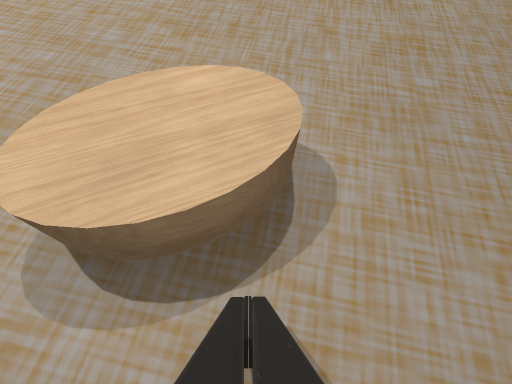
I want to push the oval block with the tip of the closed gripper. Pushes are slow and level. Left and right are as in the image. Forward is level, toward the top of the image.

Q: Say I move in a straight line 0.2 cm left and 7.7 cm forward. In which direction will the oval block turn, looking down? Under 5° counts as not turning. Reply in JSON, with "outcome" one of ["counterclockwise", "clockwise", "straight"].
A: {"outcome": "counterclockwise"}

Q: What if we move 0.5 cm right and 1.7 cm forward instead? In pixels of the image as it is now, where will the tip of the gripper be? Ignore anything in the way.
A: (260, 266)

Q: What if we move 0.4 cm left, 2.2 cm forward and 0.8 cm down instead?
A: (240, 260)
